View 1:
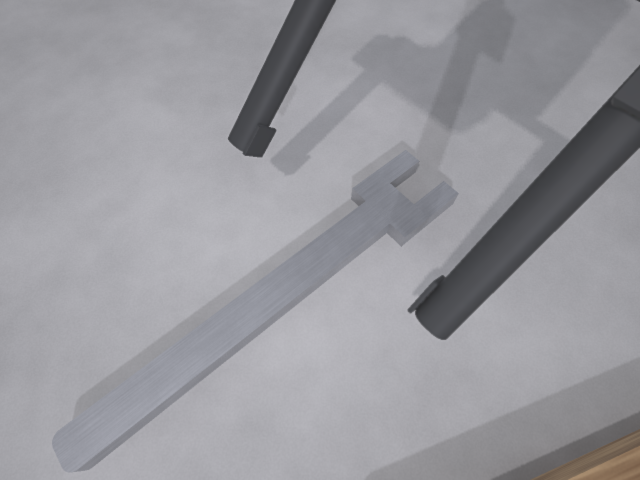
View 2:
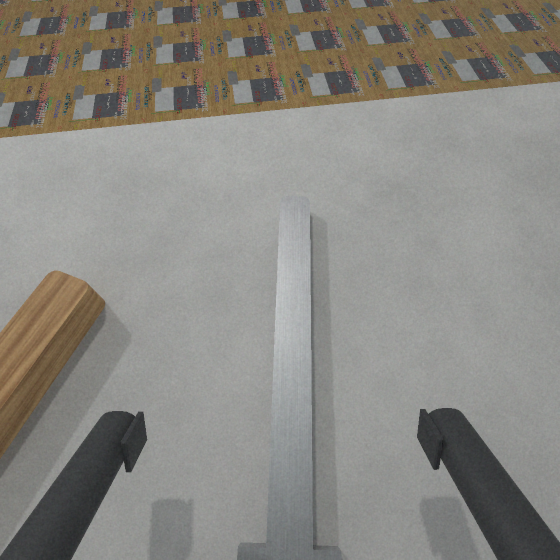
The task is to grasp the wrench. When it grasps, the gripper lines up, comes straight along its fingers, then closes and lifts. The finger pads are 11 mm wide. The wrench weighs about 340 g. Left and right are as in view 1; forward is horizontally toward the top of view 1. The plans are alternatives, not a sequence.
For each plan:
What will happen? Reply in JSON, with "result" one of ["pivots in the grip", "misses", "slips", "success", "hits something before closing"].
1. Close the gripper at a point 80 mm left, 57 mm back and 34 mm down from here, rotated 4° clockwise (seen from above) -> {"result": "slips"}
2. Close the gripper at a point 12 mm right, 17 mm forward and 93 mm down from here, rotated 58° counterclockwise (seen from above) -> {"result": "hits something before closing"}
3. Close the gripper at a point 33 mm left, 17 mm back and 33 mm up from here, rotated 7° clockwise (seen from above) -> {"result": "misses"}
